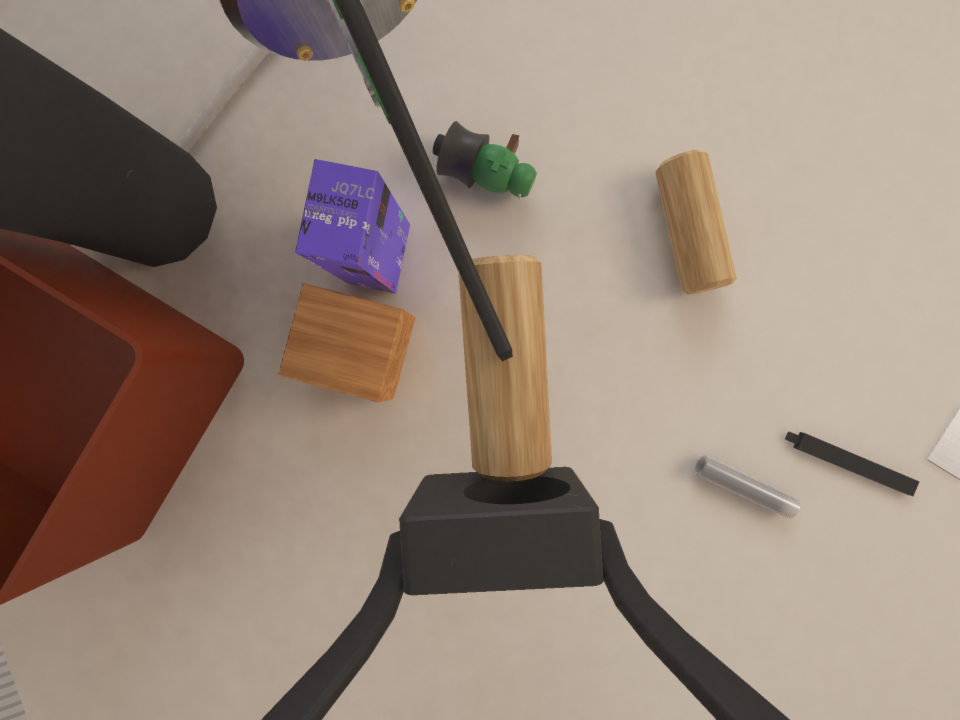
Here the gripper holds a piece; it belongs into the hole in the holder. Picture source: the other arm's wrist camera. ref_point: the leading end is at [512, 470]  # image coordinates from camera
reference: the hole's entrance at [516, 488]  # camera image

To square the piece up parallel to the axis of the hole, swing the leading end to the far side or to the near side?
near side
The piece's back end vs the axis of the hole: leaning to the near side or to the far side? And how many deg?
near side, 5 degrees
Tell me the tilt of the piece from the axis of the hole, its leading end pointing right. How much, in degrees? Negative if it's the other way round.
0
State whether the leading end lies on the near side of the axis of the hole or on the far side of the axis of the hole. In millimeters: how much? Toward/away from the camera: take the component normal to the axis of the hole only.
far side, 12 mm
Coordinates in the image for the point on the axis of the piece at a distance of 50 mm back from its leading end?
[501, 300]
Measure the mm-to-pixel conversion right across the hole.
3.7
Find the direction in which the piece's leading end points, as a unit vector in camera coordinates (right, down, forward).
[0.07, 0.99, 0.11]
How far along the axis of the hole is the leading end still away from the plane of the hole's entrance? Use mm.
2 mm
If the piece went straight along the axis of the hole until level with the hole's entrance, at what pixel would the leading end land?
[512, 478]
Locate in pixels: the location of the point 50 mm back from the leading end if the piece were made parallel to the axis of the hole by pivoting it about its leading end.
[501, 301]
